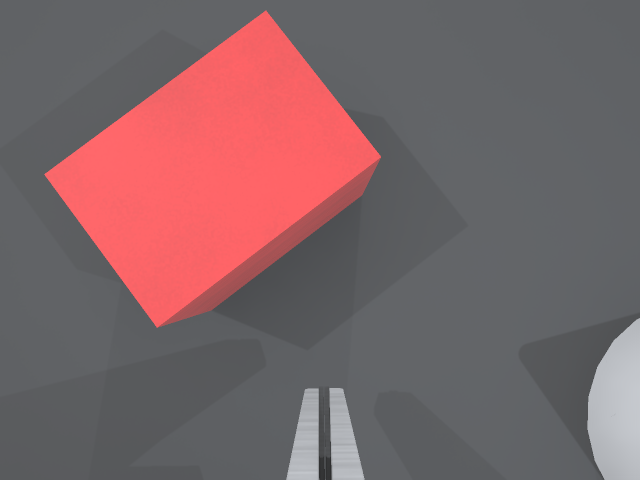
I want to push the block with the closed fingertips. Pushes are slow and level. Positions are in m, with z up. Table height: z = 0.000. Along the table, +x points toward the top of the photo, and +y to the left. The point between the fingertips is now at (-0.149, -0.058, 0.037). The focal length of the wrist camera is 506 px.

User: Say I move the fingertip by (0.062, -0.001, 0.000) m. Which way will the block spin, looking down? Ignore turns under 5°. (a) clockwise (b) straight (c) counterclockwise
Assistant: c
